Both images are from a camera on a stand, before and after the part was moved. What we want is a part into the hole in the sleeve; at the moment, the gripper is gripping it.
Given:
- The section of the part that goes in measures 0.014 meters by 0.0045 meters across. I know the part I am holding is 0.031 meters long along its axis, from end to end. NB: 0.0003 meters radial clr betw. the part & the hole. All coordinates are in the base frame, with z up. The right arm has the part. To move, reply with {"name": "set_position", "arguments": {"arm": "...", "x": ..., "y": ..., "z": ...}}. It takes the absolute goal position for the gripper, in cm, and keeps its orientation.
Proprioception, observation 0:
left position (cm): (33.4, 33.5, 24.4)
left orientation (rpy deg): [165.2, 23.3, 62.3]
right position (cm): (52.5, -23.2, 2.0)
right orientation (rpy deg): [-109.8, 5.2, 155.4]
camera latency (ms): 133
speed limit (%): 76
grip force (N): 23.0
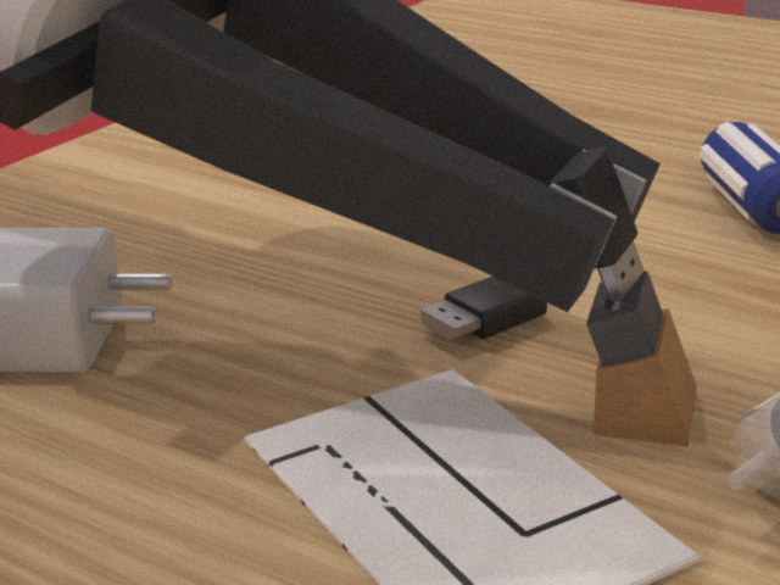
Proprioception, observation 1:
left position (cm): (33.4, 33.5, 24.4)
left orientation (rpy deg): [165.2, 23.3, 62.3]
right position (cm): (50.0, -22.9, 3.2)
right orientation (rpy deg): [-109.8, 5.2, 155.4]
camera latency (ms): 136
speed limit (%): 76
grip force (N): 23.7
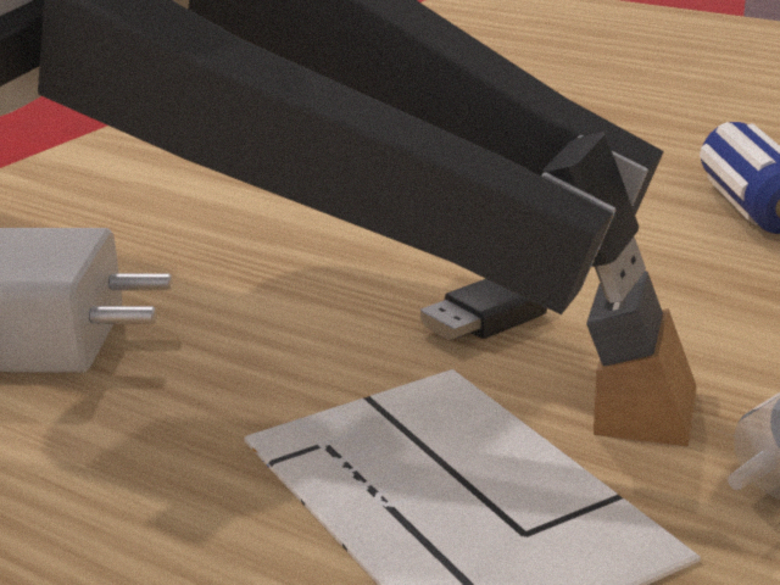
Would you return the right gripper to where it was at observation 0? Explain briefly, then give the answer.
Now at (50.0, -22.9, 3.2)
Move by (2.5, -0.3, -1.2)
x: 50.0 + 2.5 = 52.5
y: -22.9 - 0.3 = -23.2
z: 3.2 - 1.2 = 2.0
Answer: {"name": "set_position", "arguments": {"arm": "right", "x": 52.5, "y": -23.2, "z": 2.0}}
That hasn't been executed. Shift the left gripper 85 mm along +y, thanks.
{"name": "set_position", "arguments": {"arm": "left", "x": 33.4, "y": 42.0, "z": 24.4}}
